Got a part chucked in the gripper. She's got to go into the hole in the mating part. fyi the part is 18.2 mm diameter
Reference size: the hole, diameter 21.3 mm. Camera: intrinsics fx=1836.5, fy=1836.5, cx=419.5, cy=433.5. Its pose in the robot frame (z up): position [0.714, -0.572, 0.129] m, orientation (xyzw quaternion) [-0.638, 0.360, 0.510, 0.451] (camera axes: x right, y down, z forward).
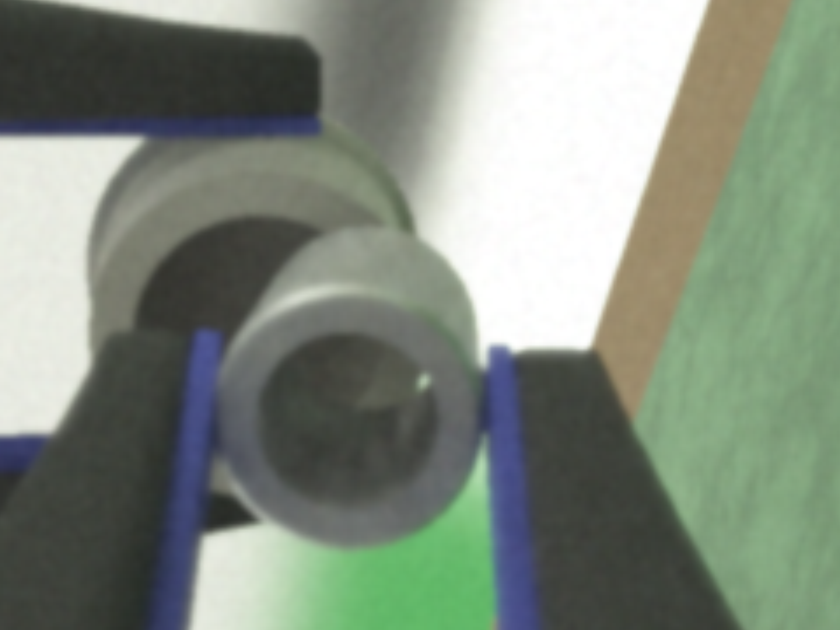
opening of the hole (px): (260, 338)
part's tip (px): (370, 336)
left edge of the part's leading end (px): (261, 352)
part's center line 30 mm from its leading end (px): (348, 419)
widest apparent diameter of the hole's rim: 254 px
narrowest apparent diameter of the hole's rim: 240 px
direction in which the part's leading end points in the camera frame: [0.02, -0.24, 0.97]
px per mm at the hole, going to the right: 11.9
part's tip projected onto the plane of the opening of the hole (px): (366, 323)
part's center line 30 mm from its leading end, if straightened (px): (405, 473)
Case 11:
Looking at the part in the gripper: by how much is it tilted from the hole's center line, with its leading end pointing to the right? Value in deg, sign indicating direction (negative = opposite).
6.2
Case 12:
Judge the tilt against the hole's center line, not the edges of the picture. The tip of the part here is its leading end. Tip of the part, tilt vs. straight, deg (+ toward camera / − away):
-8.3°
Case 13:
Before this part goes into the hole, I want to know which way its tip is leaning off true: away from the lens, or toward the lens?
Away from the lens
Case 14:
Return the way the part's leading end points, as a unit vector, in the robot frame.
[-0.10, 0.99, -0.04]
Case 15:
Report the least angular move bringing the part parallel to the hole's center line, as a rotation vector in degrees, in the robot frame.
[9, 1, -5]
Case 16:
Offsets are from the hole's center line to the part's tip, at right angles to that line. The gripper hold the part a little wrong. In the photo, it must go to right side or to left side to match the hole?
Left side
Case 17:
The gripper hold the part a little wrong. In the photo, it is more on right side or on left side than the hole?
Right side
